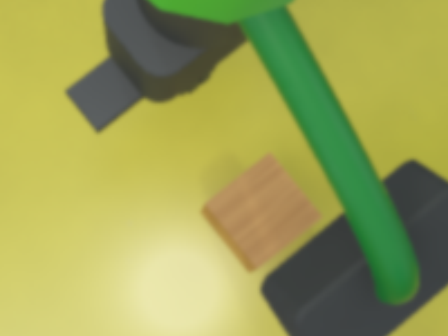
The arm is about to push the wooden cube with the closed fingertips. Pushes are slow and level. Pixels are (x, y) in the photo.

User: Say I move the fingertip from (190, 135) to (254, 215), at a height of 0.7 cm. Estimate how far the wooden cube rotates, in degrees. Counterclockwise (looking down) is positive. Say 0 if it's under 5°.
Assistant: 0
